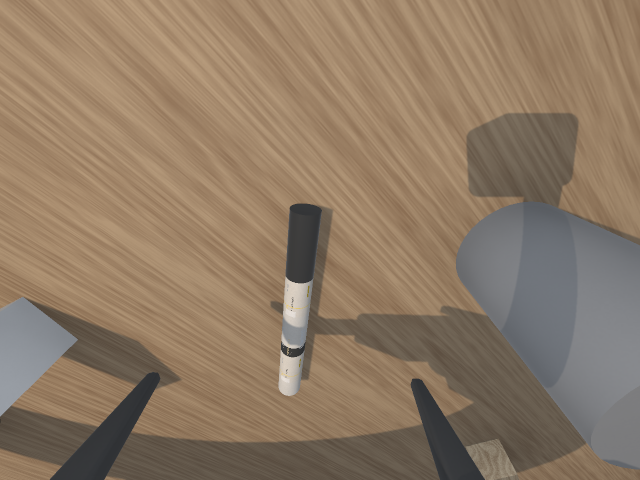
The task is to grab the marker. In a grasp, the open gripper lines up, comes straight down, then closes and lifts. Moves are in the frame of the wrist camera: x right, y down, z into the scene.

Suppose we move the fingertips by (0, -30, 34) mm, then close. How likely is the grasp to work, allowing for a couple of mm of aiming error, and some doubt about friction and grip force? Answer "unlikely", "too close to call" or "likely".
unlikely

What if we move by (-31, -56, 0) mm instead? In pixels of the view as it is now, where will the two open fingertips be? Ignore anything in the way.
(82, 235) and (335, 243)

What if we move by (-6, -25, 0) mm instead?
(143, 313) and (395, 320)
